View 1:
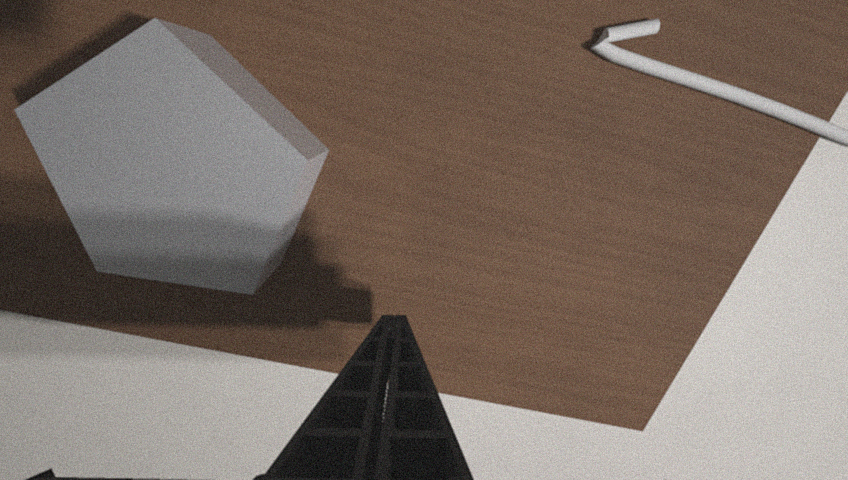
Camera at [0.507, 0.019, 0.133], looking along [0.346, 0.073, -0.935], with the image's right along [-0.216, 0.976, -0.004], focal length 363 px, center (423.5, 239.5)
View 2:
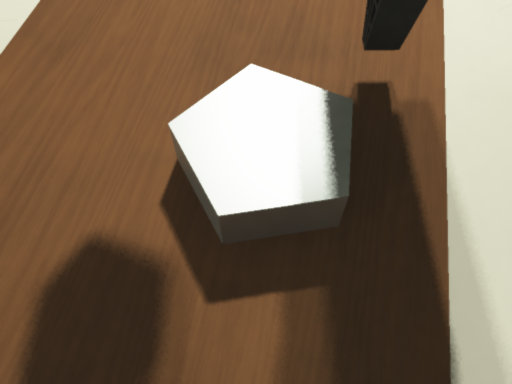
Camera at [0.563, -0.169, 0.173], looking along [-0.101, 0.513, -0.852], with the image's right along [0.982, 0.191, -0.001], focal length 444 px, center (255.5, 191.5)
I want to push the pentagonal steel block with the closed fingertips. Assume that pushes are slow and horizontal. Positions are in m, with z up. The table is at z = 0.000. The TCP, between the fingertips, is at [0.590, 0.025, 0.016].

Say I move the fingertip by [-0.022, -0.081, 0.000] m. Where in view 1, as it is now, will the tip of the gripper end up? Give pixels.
[175, 239]

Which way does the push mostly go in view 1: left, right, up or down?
left

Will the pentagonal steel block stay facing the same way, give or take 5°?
No

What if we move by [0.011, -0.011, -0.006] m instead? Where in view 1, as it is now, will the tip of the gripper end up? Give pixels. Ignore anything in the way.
[362, 343]

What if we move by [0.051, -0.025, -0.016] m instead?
[323, 394]

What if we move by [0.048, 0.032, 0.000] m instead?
[446, 439]
